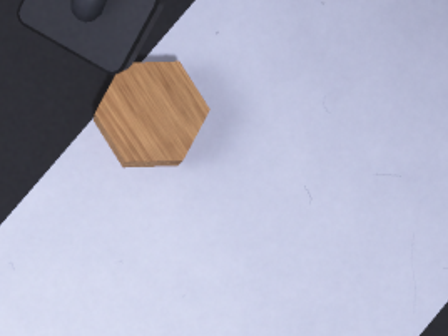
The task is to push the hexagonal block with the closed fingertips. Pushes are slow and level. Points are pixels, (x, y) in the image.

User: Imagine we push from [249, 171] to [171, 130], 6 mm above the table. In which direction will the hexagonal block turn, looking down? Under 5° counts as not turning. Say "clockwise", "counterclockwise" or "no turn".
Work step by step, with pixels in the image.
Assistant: In the image, it goes mostly left.
The center of mass is at [150, 115].
The push's line passes through the center of mass.
Pushing left, through the center of mass, slides it with almost no turn.
Answer: no turn
